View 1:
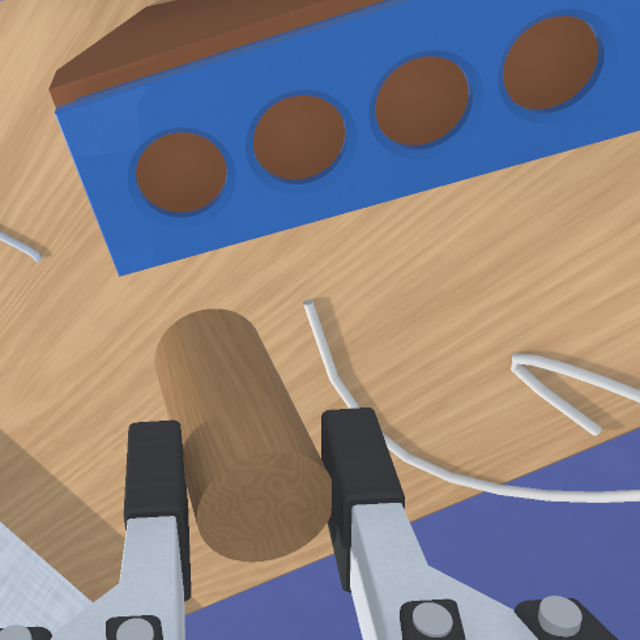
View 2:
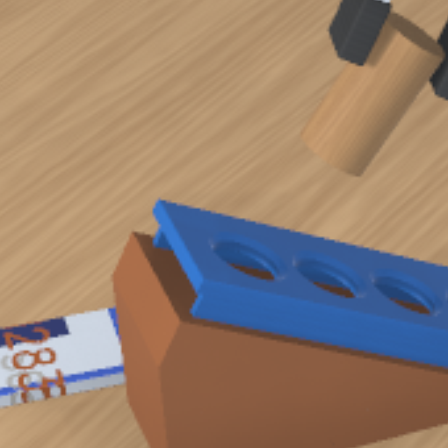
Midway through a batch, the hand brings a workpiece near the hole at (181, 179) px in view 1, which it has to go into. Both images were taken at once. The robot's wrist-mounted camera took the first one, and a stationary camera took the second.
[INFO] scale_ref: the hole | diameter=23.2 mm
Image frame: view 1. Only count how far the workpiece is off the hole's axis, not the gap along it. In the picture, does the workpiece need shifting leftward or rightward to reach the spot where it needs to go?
It needs shifting leftward.
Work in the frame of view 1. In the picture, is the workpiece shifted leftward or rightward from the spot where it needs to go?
It's shifted rightward.
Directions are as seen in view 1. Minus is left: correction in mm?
-3 mm
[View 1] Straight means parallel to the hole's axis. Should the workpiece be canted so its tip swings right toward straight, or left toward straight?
Right
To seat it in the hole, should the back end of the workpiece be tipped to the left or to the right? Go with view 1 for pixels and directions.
left
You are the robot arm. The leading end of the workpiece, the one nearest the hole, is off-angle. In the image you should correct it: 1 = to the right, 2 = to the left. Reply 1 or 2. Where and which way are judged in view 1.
1
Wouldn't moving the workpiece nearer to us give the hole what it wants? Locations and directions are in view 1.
Yes
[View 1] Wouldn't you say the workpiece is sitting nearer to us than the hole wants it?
No
